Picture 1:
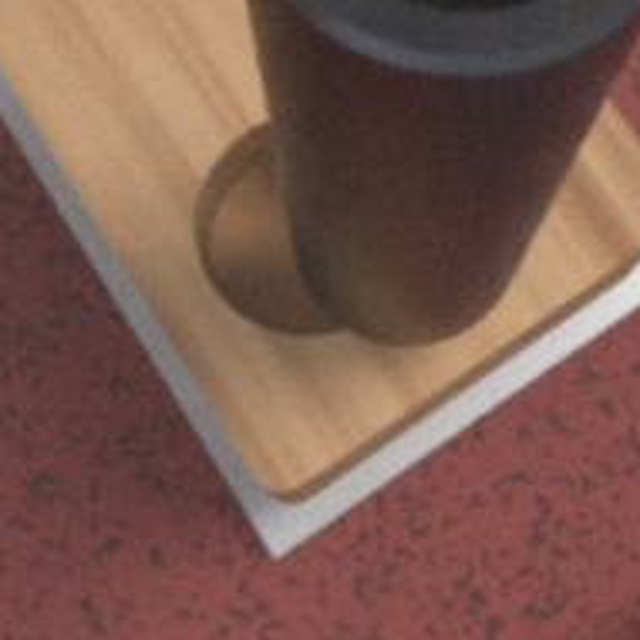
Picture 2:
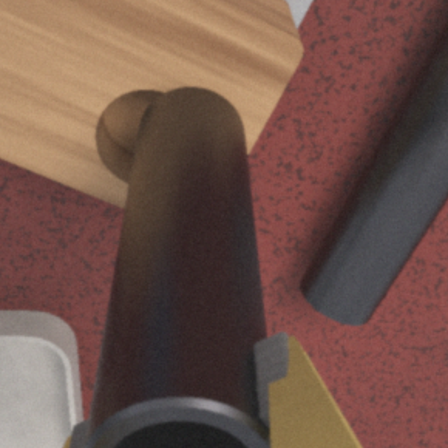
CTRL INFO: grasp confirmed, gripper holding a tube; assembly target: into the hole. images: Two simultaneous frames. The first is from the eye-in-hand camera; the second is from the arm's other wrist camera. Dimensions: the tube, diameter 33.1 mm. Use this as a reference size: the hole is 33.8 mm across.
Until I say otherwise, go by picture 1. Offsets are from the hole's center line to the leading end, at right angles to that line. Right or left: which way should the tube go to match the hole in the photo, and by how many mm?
Left, 14.4 mm

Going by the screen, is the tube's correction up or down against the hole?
The correction is up on the screen.
